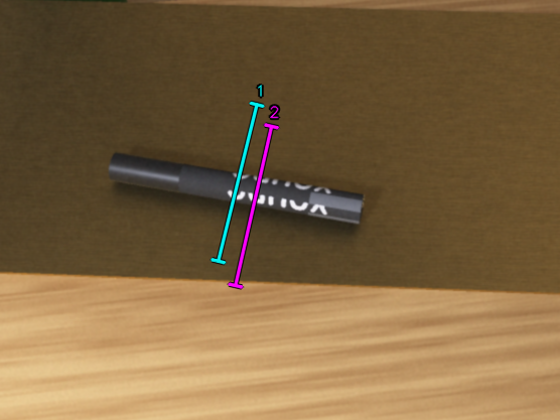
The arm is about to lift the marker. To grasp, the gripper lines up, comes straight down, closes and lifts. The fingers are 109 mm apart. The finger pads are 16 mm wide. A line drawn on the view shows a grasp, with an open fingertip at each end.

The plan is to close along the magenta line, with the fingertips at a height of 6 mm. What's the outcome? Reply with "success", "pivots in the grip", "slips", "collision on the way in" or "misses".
success
